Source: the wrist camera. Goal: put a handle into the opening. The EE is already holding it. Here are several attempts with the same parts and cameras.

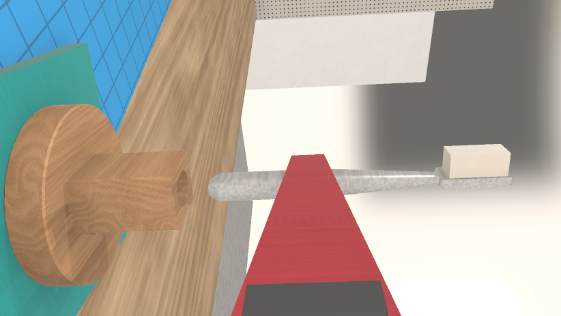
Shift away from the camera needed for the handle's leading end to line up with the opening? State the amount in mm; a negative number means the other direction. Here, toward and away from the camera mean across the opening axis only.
0
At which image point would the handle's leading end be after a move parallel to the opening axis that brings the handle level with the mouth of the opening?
[182, 188]
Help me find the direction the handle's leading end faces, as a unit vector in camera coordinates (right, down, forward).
[-1.00, 0.04, 0.03]

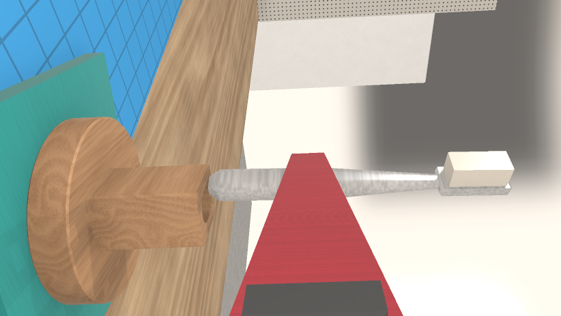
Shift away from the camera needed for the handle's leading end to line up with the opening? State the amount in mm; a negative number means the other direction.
-3
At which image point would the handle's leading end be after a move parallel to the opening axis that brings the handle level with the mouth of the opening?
[207, 185]
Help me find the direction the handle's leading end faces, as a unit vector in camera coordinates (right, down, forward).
[-1.00, 0.02, 0.02]

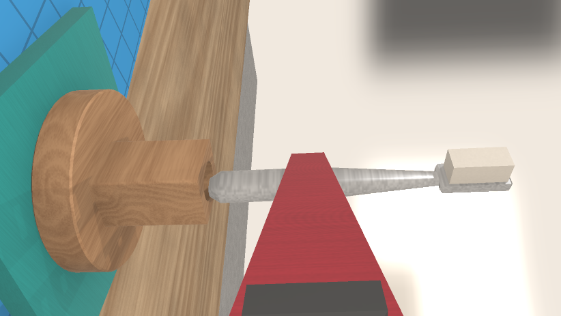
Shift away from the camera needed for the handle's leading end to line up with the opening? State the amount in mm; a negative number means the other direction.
-2
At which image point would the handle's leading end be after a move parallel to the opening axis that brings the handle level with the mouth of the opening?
[209, 187]
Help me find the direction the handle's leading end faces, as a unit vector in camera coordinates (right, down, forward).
[-1.00, 0.04, 0.03]

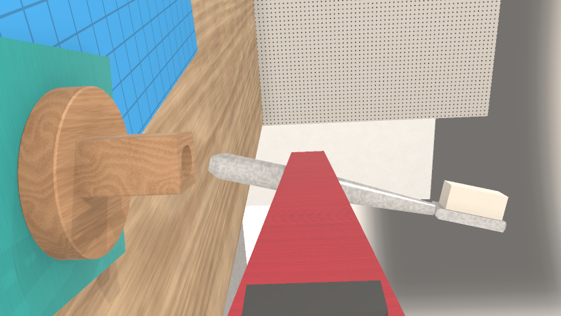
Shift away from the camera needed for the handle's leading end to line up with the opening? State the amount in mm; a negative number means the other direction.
10
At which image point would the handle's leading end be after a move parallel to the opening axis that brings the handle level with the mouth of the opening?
[180, 164]
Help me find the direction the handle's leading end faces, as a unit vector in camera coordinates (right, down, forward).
[-0.98, -0.20, 0.01]

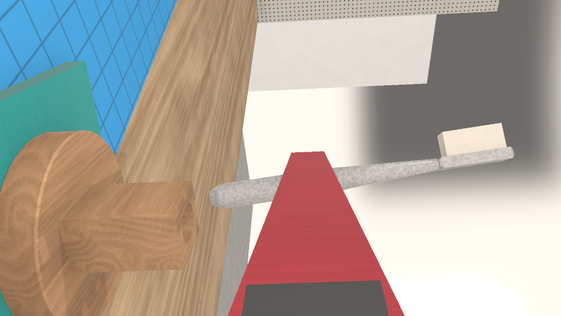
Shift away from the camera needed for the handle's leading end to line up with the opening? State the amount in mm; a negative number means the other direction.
-14
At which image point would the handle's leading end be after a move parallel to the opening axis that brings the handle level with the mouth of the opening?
[197, 198]
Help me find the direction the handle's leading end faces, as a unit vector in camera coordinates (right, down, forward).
[-0.99, 0.15, 0.08]

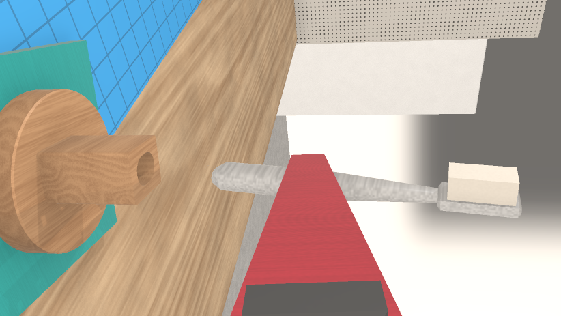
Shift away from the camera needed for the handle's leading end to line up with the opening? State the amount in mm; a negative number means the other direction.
0
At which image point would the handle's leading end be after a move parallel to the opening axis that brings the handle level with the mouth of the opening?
[145, 174]
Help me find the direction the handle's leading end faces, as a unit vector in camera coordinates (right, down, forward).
[-0.95, -0.06, 0.30]

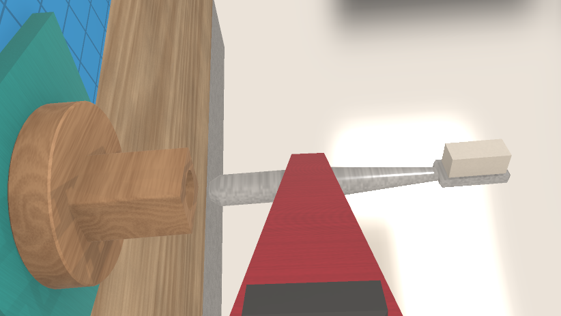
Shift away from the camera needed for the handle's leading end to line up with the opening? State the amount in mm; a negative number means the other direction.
-1
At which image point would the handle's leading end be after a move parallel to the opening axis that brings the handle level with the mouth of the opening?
[190, 192]
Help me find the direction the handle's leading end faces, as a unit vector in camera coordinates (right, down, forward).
[-1.00, 0.08, 0.00]
